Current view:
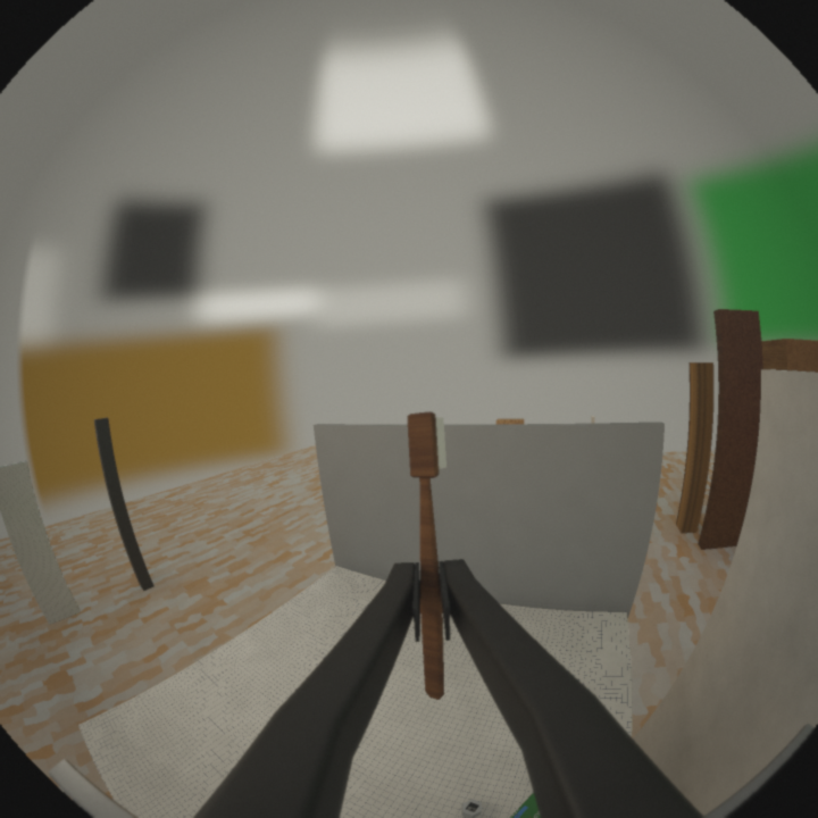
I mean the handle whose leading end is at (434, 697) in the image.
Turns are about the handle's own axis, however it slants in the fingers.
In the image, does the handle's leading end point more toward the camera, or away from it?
away

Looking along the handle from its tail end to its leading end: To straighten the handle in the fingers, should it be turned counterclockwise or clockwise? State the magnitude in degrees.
counterclockwise, 30°

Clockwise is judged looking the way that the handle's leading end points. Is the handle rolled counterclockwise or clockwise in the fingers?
clockwise

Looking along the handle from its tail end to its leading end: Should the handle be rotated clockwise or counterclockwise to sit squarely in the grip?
counterclockwise
